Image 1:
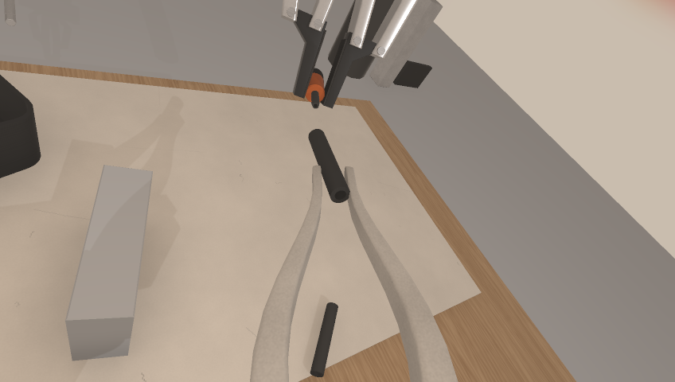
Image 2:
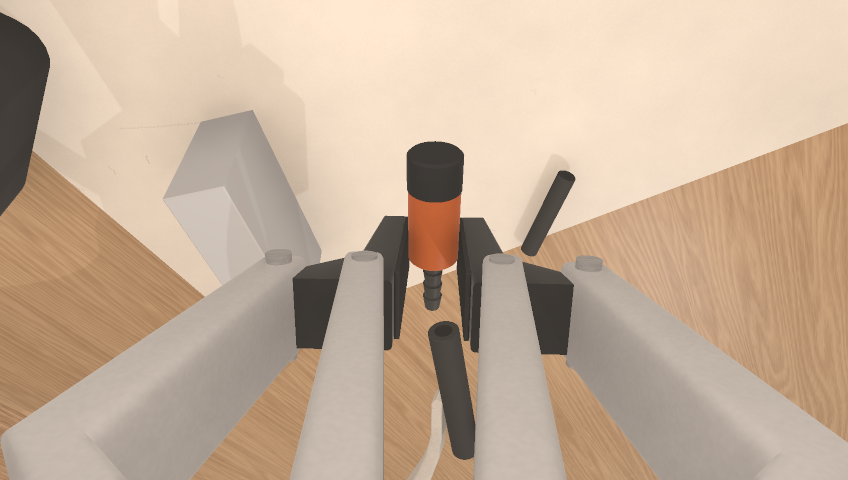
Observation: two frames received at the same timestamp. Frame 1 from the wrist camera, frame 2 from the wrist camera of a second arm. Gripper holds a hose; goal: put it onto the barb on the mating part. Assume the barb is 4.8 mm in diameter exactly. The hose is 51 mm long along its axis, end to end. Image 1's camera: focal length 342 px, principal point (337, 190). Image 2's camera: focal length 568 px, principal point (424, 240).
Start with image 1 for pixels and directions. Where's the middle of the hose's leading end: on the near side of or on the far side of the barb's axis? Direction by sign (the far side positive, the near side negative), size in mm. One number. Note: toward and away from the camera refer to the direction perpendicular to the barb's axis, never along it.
10

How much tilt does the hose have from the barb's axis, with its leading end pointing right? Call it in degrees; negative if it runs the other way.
-10

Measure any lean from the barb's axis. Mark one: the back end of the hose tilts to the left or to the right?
right

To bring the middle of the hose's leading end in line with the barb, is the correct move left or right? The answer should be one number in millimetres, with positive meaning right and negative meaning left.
0

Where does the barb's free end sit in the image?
(315, 105)

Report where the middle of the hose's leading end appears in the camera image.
(316, 136)

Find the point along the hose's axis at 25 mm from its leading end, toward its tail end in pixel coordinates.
(326, 161)

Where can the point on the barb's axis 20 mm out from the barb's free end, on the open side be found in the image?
(316, 122)

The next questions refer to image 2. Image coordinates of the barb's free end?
(432, 305)

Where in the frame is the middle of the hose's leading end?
(443, 330)

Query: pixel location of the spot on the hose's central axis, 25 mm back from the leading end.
(455, 392)

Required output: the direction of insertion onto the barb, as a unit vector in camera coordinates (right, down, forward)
[0.01, -0.82, -0.57]

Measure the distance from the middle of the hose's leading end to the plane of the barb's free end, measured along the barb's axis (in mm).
17

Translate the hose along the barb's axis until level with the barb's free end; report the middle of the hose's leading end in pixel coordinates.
(445, 283)

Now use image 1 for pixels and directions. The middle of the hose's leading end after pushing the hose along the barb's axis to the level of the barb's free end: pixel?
(315, 120)
